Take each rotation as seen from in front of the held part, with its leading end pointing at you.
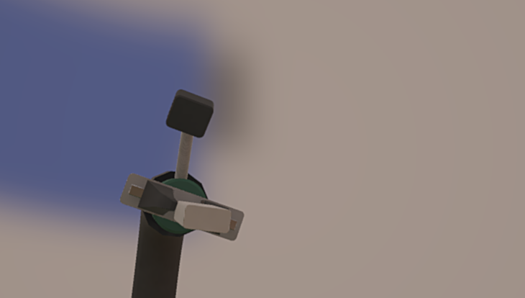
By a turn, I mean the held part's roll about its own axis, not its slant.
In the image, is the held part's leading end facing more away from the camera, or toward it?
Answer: toward

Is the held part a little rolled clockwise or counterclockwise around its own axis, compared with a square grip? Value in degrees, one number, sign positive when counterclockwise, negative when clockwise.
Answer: 11
